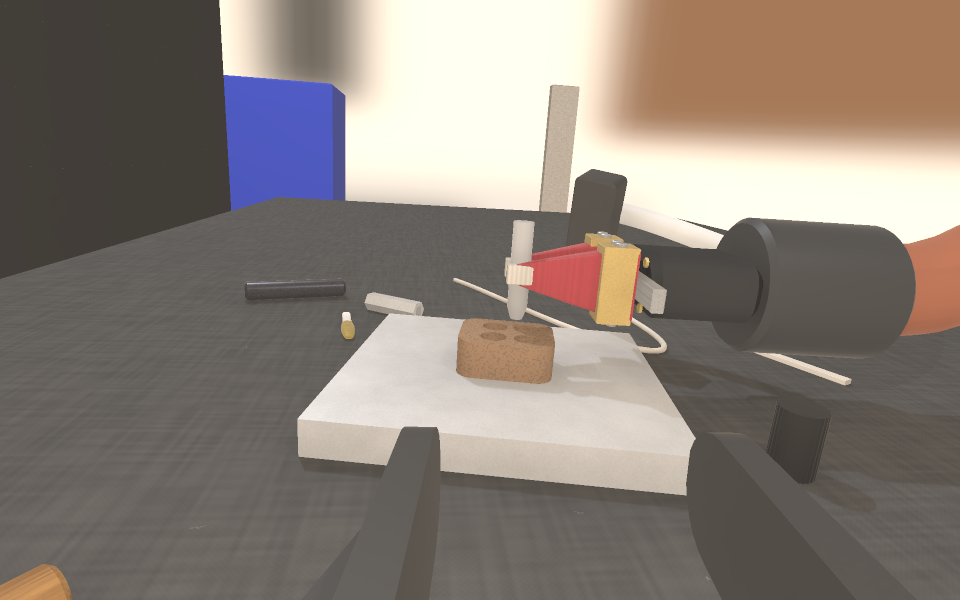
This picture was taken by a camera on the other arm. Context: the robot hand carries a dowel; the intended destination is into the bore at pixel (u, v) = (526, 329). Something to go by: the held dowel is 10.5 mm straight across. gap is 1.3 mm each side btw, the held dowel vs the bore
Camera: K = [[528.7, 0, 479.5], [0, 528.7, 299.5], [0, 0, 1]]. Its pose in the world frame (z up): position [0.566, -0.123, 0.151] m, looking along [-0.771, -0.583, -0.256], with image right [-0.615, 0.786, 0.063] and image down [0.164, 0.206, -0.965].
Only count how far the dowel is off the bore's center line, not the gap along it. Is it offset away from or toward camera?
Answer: Away
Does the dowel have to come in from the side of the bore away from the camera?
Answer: Yes
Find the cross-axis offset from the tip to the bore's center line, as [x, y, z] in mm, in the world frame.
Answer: [0.3, 7.4, 0.0]
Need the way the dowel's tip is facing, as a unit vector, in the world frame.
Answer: [0.00, 0.00, -1.00]
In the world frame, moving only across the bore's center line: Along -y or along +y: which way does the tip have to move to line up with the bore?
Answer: +y
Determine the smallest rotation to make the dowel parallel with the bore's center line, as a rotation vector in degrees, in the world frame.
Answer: [0, 0, 0]
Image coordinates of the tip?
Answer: (516, 318)
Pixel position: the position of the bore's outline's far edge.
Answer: (526, 325)
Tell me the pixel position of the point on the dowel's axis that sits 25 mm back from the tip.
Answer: (519, 272)
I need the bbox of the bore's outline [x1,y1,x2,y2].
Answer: [514, 325, 539, 332]
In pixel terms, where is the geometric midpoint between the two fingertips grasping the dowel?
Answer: (506, 270)
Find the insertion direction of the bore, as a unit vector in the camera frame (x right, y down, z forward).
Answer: [-0.06, 0.96, 0.26]
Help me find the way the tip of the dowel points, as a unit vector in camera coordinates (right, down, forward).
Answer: [-0.06, 0.96, 0.26]
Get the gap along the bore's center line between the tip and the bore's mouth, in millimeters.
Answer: 4.1
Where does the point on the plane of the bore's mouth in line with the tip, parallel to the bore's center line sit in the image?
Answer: (515, 325)
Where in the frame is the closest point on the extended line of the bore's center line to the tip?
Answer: (527, 321)
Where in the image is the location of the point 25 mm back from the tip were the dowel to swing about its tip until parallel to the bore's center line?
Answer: (519, 272)
